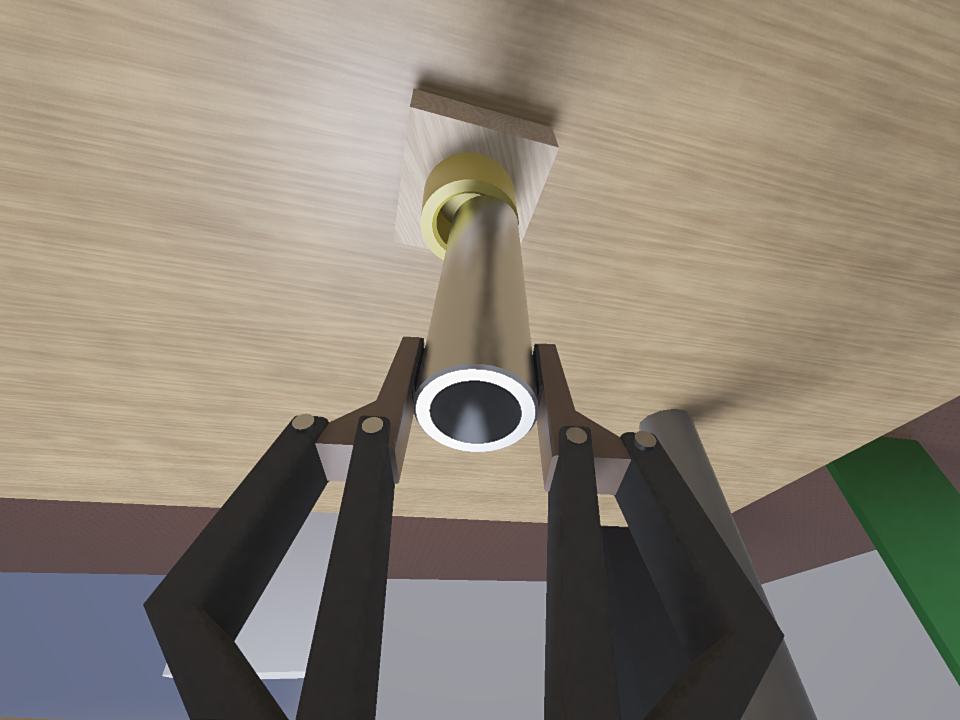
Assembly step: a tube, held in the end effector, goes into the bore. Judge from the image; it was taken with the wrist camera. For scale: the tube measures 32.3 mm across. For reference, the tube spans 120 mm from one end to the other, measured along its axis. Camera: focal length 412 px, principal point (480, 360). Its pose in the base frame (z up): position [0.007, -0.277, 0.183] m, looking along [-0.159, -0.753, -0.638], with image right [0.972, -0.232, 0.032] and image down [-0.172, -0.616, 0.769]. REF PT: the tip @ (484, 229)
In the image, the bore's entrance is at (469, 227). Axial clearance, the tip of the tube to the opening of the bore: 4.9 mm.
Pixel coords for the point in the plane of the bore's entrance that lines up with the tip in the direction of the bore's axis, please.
(484, 224)
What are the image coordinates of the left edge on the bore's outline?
(436, 228)
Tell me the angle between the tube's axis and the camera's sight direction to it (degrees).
22 degrees
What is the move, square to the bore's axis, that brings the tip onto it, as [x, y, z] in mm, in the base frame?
[-7.4, 0.1, 0.0]
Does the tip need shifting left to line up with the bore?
yes
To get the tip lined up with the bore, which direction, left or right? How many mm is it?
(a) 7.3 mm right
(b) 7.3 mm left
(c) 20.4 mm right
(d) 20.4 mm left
b
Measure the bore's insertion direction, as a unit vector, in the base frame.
[0.00, 0.00, -1.00]
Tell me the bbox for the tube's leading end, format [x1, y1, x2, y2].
[451, 195, 518, 260]
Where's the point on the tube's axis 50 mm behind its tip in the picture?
(482, 280)
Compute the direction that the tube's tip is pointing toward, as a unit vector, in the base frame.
[0.02, -0.20, -0.98]
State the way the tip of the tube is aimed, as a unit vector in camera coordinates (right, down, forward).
[0.03, -0.64, 0.77]
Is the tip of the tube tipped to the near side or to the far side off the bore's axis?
far side
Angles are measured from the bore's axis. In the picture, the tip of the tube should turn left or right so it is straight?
left
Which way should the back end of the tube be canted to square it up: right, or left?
It should be canted right.
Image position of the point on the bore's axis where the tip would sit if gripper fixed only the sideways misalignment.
(470, 232)
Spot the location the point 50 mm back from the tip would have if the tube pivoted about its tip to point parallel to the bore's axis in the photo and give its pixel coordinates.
(489, 299)
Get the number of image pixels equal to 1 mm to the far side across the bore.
1.8
